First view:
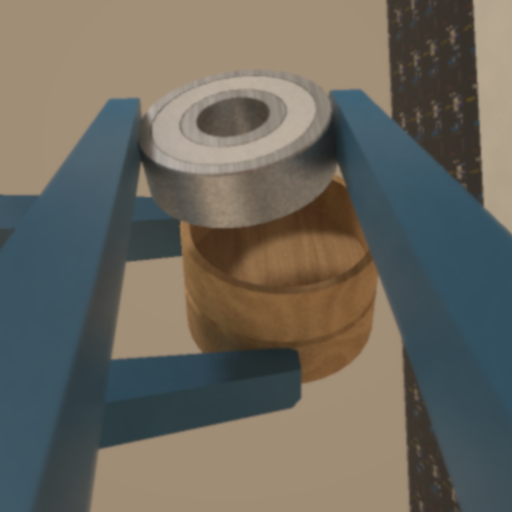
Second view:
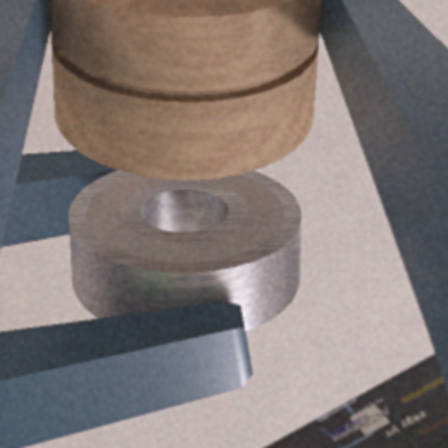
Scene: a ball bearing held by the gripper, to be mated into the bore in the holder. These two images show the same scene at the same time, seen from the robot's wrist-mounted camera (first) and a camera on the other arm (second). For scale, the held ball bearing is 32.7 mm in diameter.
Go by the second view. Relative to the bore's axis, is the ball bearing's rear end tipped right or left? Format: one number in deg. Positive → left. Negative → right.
-2
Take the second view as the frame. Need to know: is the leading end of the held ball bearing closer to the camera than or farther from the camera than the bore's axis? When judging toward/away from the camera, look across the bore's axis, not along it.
closer
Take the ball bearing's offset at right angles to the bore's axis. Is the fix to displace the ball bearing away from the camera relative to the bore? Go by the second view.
Yes
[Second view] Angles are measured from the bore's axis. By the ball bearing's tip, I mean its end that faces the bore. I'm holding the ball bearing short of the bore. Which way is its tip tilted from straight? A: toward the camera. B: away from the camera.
B
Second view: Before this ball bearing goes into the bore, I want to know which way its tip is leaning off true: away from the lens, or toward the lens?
Away from the lens
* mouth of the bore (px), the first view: x=280, y=221
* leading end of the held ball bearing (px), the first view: x=241, y=166
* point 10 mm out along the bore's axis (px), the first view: x=281, y=177
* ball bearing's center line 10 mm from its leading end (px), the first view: x=233, y=116
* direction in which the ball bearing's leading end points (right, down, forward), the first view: [0.16, 0.83, 0.54]
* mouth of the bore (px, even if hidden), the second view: x=183, y=106
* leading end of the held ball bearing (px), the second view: x=184, y=209
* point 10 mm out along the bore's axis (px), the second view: x=182, y=166
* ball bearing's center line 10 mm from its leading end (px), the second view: x=185, y=272
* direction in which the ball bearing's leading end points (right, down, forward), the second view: [-0.02, -0.96, -0.27]
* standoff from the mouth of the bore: 12.7 mm
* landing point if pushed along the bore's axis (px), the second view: x=185, y=132
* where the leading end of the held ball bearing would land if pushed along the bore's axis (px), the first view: x=242, y=223
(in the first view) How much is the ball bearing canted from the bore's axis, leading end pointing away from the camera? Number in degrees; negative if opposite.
0
